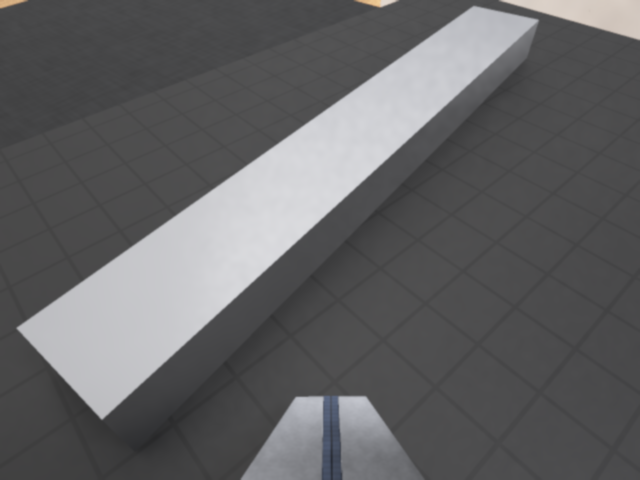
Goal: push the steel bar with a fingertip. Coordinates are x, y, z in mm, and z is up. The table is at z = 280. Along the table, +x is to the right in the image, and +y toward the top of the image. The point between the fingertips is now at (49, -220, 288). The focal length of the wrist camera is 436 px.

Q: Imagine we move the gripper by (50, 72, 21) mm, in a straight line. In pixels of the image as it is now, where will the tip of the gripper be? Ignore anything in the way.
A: (483, 153)

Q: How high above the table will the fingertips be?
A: 29 mm

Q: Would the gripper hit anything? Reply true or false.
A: false
